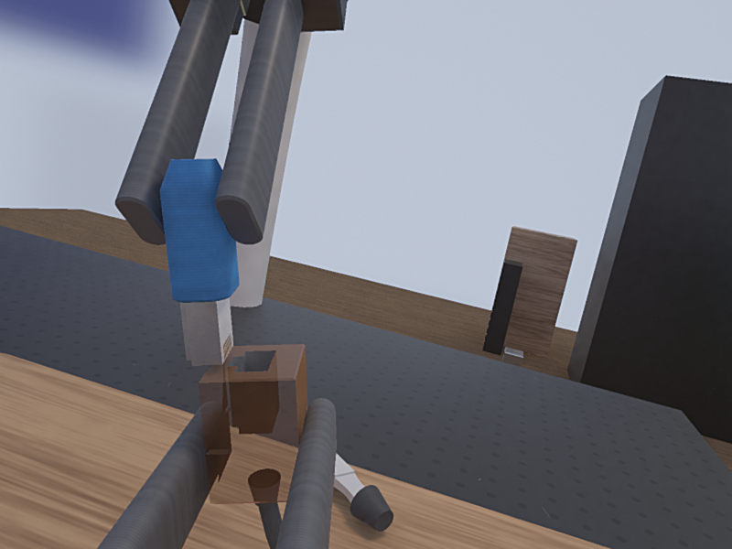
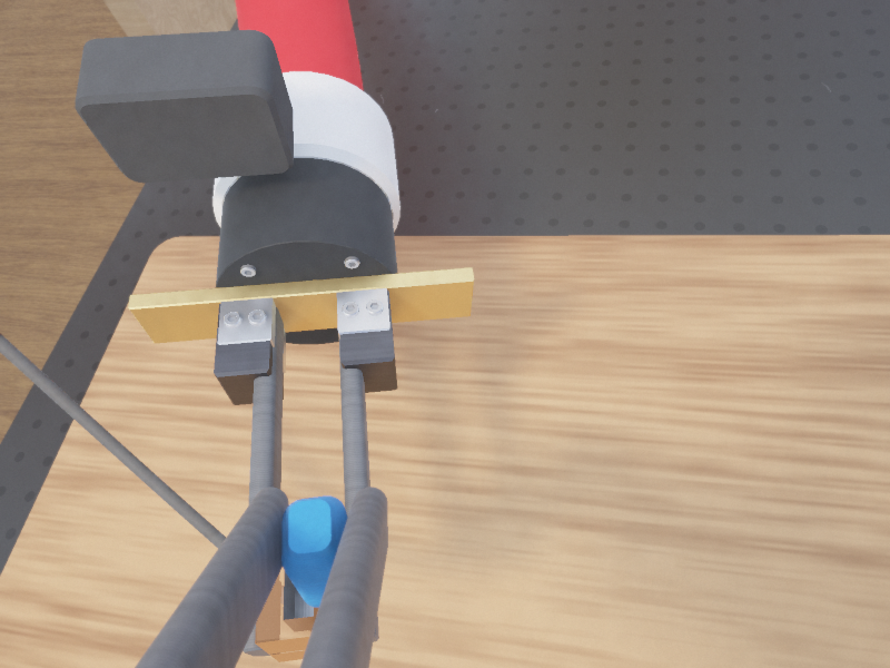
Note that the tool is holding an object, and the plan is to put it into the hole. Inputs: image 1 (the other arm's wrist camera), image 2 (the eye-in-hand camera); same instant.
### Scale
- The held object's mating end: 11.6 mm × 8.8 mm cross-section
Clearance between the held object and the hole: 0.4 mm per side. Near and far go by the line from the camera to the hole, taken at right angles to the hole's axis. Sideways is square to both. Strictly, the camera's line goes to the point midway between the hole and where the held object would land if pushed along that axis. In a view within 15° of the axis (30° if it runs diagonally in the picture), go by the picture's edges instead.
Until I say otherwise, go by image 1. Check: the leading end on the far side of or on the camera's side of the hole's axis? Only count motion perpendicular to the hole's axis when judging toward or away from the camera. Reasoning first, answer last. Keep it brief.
Image 1: leading end at (213, 355), hole at (256, 360)
Image 2: leading end at (337, 586), hole at (298, 591)
Let g be the gap along the axis, d the offset away from image 1's camera, and s the offset to the right in image 1
s ≈ -9.3 mm
In image 1 it looks 2.1 mm out along the axis: 0.93 g + 0.37 d + 0.01 s = 2.1
In image 2 it looks -5.1 mm out along the axis: 0.3 g - 0.9 d + 0.33 s = -5.1
Solving: g = 1.3 mm, d = 2.7 mm
So: far side
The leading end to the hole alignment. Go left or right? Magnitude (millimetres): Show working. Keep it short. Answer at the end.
Leading end at (213, 355), hole at (256, 360)
Gap along the axis ≈ 1.3 mm
Pushed straight in, it lands at (214, 361)
Its miss has a component of 41.7 px left
Scale that way ≈ 4.49 px/mm
Offset = 41.7 / 4.49 = 9.3 mm
So: right, 9.3 mm
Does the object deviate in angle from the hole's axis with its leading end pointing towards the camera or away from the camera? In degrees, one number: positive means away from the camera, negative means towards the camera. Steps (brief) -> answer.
Leading end at (213, 355)
30 mm back along its center line: (201, 226)
If it were straight, that would be at (202, 226)
The difference has a component of 0.1 px towards the camera
At about 0.58 px/mm, that's 0.1 / 0.58 = 0.2 mm
Its back end leans asin(0.2 / 30) = 0° that way
So: 0
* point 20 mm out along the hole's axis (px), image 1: (250, 276)
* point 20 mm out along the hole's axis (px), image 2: (283, 569)
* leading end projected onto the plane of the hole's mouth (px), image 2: (338, 588)
